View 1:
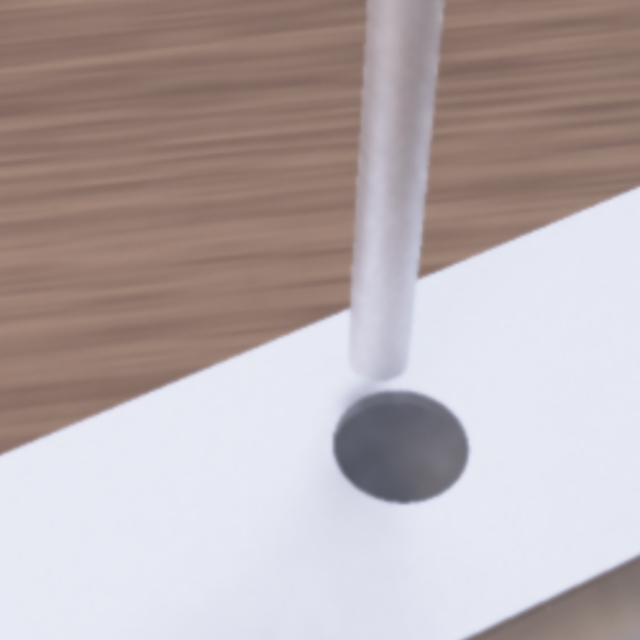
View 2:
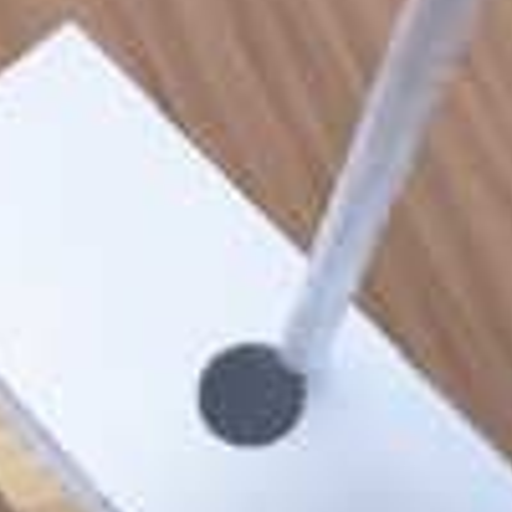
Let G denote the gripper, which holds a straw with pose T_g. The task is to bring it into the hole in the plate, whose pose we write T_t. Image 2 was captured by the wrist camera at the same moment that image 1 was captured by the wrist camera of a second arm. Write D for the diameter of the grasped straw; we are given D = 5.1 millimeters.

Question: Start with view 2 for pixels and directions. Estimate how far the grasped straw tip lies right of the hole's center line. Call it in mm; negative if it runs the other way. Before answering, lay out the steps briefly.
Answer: Bottom at (302, 350), hole at (251, 394)
Gap along the axis ≈ 3.8 mm
Pushed straight in, it lands at (301, 362)
Its miss has a component of 50.4 px right
Scale that way ≈ 9.73 px/mm
Offset = 50.4 / 9.73 = 5.2 mm
Answer: 5.2
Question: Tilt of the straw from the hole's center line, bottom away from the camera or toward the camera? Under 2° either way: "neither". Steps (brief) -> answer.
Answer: Bottom at (302, 350)
50 mm back along its center line: (395, 120)
If it were straight, that would be at (310, 148)
The difference has a component of 31.7 px away from the camera
At about 11.71 px/mm, that's 31.7 / 11.71 = 2.7 mm
Its tail end leans asin(2.7 / 50) = 3° that way, so its bottom points toward the camera
Answer: Toward
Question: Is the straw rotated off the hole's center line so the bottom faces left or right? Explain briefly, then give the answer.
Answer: Bottom at (302, 350)
50 mm back along its center line: (395, 120)
If it were straight, that would be at (310, 148)
The difference has a component of 86.7 px right
At about 12.87 px/mm, that's 86.7 / 12.87 = 6.7 mm
Its tail end leans asin(6.7 / 50) = 8° that way, so its bottom points left
Answer: Left
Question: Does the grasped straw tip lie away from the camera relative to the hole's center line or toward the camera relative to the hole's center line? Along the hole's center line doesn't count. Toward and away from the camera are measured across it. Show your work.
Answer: View 2: bottom at (302, 350), hole at (251, 394)
View 1: bottom at (378, 359), hole at (400, 445)
Let g be the gap along the axis, d the offset away from view 2's camera, and s the offset to the right in view 2
s ≈ 5.2 mm
In view 2 it looks 4.1 mm out along the axis: 0.29 g + 0.96 d - 0.04 s = 4.1
In view 1 it looks 6.6 mm out along the axis: 0.57 g + 0.07 d + 0.82 s = 6.6
Solving: g = 3.7 mm, d = 3.4 mm
Answer: Away
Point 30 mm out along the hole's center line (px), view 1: (441, 191)
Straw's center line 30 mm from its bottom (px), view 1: (402, 40)
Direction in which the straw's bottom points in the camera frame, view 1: [0.00, 0.59, 0.80]
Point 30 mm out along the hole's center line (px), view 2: (247, 294)
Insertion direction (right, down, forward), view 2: [-0.01, 0.45, 0.89]
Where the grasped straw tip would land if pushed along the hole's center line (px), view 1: (374, 387)
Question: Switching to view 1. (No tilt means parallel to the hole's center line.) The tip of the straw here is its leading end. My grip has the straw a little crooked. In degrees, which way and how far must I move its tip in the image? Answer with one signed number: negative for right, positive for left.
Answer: 2°
